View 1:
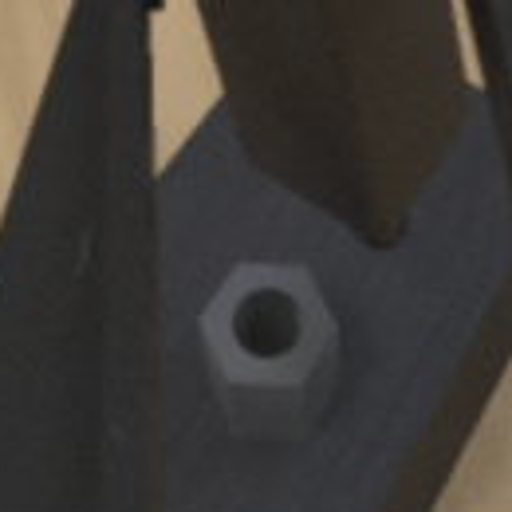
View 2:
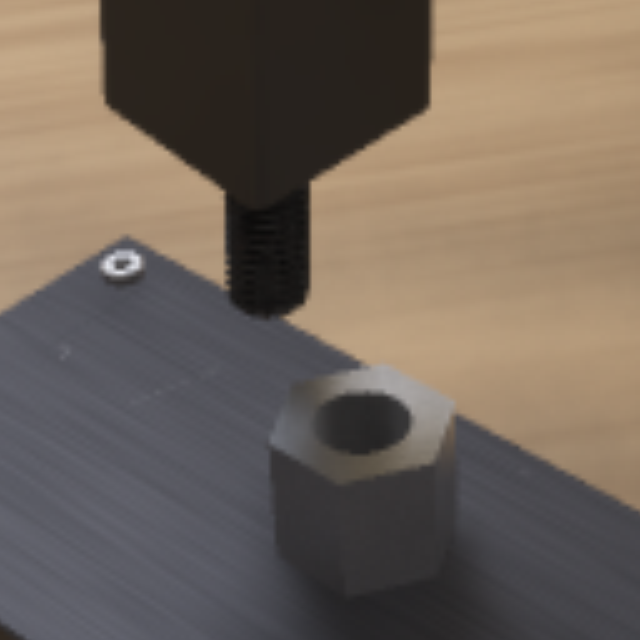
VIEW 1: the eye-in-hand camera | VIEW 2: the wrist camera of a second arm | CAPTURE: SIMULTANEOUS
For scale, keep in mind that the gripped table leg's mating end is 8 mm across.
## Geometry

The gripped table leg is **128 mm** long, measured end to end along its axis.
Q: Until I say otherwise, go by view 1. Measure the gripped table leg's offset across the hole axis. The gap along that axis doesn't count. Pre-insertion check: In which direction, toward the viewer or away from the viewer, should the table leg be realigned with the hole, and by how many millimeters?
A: Toward the viewer, 10.8 mm
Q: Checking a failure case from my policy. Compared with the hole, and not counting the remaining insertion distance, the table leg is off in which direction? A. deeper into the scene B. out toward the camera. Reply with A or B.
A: A
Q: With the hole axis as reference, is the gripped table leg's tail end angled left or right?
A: Left
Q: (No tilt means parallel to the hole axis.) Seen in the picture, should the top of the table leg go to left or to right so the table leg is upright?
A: right
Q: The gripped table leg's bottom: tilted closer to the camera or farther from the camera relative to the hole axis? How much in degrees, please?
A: Farther, 4 degrees
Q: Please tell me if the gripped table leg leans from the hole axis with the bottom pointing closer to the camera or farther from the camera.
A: Farther
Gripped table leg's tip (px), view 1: (380,222)
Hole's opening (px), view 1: (267,322)
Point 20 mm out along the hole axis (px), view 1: (255,231)
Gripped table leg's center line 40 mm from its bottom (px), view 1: (336,47)
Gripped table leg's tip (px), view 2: (268,292)
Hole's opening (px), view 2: (362,422)
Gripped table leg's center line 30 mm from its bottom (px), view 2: (265,32)
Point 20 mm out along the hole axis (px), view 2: (353,238)
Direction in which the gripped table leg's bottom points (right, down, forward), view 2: [0.06, 0.64, 0.77]
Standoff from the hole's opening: 2.7 mm
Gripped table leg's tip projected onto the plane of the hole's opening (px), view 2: (269,315)
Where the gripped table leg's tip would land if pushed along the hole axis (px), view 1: (380,234)
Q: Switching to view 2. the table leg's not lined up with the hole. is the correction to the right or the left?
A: to the right
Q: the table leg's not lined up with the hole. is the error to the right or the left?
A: to the left
